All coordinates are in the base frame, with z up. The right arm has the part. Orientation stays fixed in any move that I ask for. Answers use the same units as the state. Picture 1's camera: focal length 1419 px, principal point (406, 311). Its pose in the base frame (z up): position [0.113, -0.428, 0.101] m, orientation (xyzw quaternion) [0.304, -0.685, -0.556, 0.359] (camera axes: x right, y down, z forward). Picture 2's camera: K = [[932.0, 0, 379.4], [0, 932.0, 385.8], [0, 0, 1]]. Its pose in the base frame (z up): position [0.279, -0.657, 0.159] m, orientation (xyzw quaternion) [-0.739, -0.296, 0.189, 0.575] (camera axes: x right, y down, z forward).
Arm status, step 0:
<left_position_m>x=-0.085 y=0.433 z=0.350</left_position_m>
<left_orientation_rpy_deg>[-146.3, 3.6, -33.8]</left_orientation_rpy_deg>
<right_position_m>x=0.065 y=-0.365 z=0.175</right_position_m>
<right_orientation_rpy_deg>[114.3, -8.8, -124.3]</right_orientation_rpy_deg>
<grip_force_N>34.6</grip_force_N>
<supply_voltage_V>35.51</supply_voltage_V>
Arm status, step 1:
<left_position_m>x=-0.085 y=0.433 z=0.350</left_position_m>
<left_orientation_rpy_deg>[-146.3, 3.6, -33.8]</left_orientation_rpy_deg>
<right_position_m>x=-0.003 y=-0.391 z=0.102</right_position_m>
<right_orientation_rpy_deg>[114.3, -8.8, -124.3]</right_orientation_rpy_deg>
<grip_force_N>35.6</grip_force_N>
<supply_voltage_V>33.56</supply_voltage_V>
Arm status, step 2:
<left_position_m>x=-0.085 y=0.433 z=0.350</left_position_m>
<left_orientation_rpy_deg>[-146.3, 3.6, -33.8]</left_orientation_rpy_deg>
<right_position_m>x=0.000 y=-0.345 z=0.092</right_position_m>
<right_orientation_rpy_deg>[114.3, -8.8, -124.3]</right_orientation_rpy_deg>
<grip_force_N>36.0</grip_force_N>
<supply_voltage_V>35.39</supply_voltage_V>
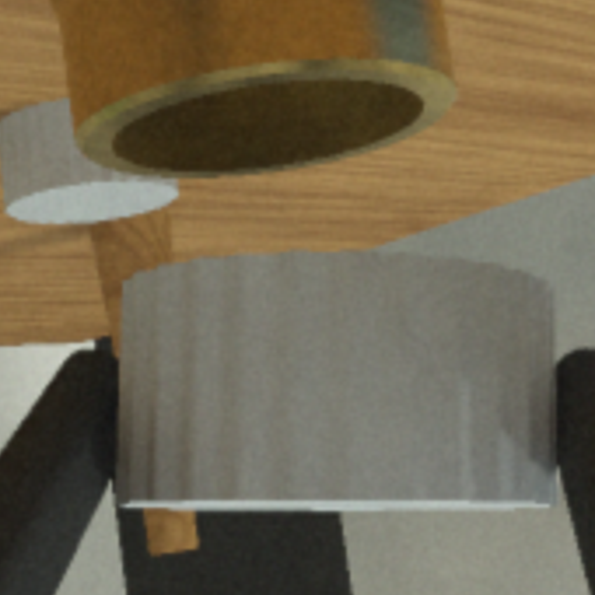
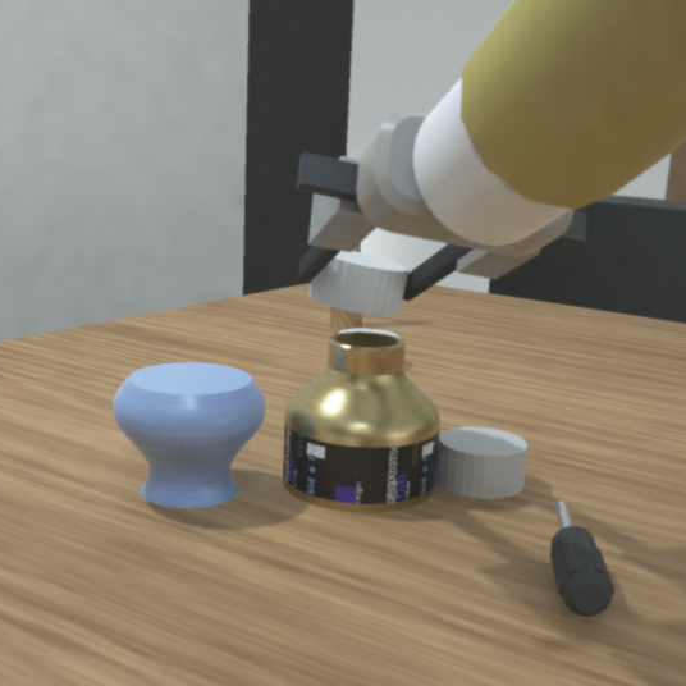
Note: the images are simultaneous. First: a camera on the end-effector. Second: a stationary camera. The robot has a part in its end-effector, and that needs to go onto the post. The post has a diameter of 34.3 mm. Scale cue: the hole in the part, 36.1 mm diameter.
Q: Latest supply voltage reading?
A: 35.39 V

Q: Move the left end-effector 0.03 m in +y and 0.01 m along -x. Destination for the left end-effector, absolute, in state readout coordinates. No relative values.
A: x=-0.095 y=0.463 z=0.350
